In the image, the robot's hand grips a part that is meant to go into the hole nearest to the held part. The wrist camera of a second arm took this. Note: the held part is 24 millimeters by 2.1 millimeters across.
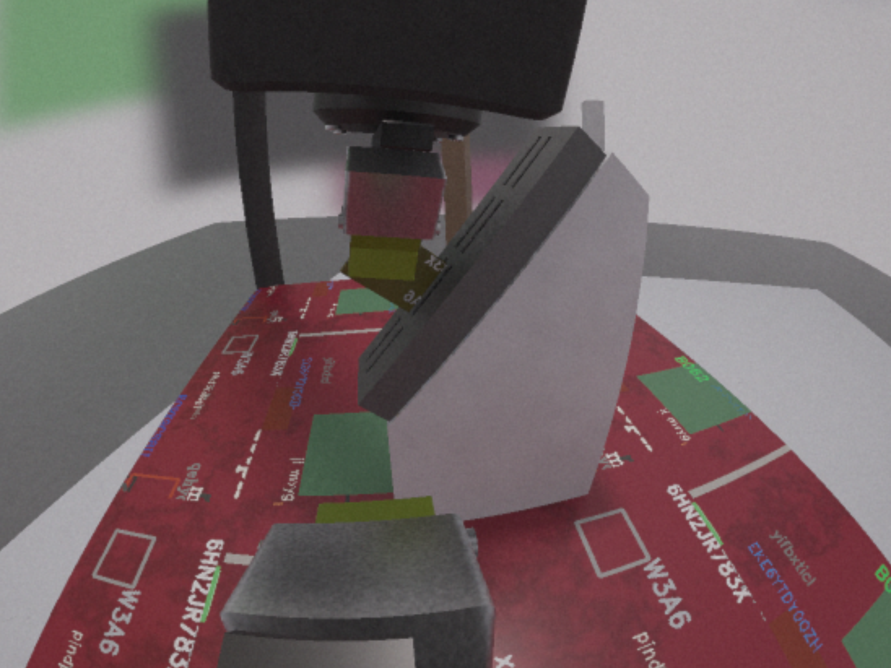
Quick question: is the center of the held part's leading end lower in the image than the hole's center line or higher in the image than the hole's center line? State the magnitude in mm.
higher, 0.1 mm

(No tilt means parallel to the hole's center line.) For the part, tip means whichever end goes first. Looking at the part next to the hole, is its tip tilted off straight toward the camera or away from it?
Its tip is tilted off away from the camera.

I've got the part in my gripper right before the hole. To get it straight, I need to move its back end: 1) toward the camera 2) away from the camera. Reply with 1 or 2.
2

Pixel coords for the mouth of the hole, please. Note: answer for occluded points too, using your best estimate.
(431, 290)

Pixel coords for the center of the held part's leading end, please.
(427, 287)

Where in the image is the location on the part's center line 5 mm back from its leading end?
(417, 281)

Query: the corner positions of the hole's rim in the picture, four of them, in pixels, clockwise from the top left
(450, 264), (451, 266), (412, 316), (411, 313)

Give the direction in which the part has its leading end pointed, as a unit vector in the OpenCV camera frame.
[0.79, 0.47, 0.39]

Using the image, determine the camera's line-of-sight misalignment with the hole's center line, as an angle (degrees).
70.4°

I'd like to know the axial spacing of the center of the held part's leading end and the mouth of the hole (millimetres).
2.1 mm

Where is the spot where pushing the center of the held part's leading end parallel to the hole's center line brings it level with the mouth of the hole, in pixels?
(431, 290)

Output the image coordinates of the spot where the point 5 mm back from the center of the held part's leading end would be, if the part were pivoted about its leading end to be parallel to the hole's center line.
(416, 280)

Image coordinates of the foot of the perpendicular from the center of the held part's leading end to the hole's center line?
(426, 287)
